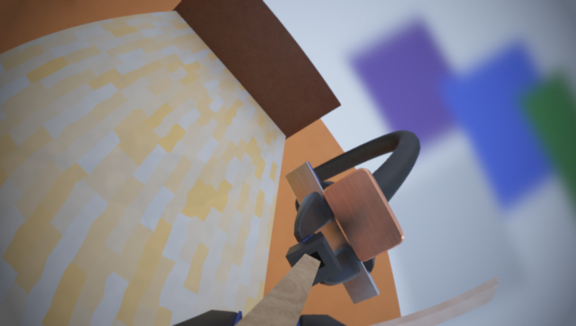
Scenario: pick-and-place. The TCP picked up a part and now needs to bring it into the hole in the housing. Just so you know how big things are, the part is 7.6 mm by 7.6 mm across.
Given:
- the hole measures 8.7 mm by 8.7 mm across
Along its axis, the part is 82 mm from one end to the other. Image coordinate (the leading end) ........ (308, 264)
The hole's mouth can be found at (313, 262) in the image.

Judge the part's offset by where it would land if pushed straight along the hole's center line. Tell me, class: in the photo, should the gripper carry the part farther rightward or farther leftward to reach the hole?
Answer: It should carry it farther rightward.

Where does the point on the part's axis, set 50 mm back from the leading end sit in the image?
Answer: (283, 305)

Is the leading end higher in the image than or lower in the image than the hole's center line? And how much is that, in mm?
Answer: higher, 2 mm

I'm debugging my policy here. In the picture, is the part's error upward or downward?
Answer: Upward

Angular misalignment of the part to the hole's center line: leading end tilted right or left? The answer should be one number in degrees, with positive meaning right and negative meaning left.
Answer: 7

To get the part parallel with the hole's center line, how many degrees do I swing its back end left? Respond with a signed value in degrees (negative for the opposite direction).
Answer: -7

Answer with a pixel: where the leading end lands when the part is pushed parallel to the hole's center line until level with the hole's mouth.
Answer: (308, 259)

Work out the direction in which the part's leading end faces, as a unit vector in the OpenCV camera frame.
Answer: [0.18, 0.23, 0.96]

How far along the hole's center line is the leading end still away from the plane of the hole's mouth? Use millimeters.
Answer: Hard to tell from nearly end-on: probably 6 to 19 mm. A look from the side would settle it.

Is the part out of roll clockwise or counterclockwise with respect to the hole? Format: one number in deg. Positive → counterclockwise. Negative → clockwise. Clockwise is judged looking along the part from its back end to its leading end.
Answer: 33

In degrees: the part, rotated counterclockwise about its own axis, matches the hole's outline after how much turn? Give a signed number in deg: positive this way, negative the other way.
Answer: -33

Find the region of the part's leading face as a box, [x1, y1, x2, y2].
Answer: [297, 253, 320, 276]

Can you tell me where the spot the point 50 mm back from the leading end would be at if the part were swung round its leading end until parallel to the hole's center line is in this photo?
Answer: (310, 312)

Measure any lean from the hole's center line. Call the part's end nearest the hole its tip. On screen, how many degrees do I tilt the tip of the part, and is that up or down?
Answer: 2°, up

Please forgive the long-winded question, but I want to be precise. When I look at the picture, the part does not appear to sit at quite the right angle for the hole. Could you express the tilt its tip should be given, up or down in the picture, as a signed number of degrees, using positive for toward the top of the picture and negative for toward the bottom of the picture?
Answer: +2°

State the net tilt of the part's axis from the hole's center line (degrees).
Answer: 7 deg

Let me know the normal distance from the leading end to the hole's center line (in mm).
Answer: 3 mm
